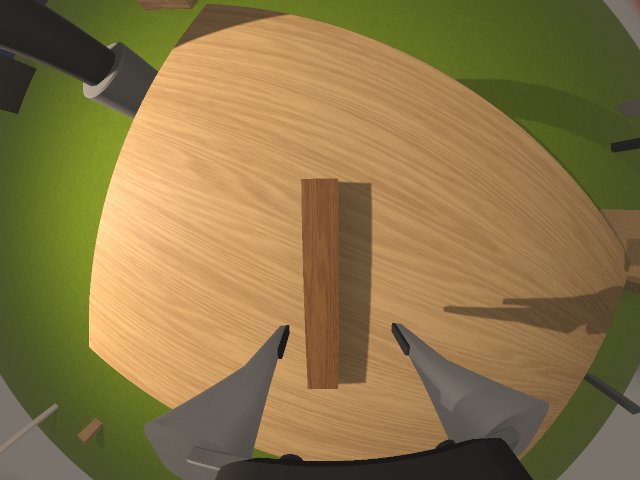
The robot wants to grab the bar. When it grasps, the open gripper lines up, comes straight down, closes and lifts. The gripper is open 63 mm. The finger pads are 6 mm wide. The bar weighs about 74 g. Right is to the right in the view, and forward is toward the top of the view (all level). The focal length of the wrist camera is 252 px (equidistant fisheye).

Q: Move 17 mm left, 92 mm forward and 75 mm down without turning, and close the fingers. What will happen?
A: It's held firmly, and lifts cleanly.
